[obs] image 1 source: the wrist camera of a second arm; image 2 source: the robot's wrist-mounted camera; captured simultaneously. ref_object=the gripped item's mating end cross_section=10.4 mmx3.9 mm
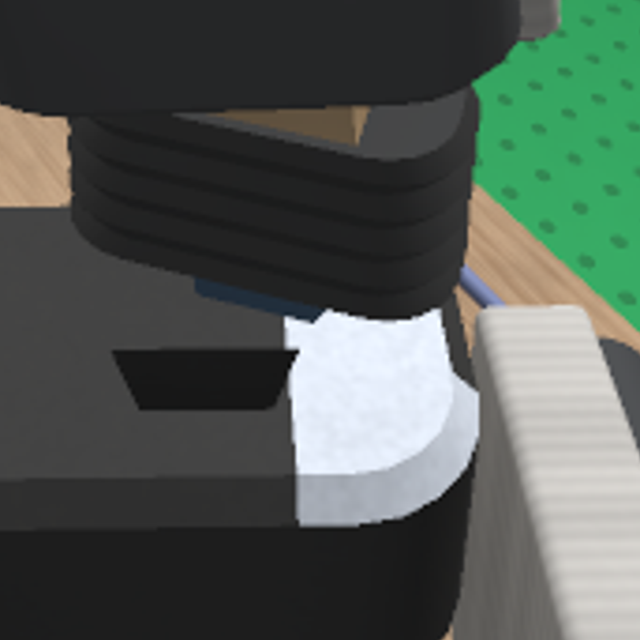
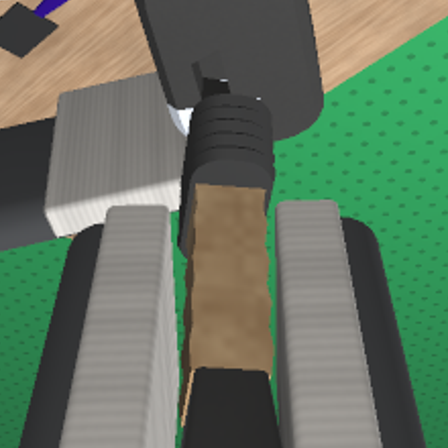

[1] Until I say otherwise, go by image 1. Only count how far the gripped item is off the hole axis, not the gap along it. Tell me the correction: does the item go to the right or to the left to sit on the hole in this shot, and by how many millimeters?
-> To the left, 3.2 millimeters

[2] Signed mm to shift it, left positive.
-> 3.2 mm

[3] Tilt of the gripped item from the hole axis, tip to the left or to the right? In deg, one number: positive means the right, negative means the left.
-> 0

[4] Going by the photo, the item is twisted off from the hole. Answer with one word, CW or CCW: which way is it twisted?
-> CW

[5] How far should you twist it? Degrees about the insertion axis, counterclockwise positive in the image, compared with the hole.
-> +19

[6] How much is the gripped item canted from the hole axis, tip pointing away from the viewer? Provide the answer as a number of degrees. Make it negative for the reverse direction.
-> 0

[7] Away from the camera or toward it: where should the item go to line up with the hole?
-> Toward it

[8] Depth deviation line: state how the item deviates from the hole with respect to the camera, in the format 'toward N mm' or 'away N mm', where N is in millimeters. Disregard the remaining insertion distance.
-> away 1.5 mm
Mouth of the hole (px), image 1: (206, 380)
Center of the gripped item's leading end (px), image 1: (264, 284)
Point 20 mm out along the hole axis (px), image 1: (208, 102)
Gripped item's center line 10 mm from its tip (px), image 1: (268, 145)
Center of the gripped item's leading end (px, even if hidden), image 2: (225, 125)
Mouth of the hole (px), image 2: (211, 80)
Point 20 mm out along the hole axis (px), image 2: (209, 194)
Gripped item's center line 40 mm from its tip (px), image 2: (224, 435)
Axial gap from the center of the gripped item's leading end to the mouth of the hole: 0.59 cm
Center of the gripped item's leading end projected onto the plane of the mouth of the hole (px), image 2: (225, 95)
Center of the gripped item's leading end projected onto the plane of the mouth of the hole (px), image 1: (261, 360)
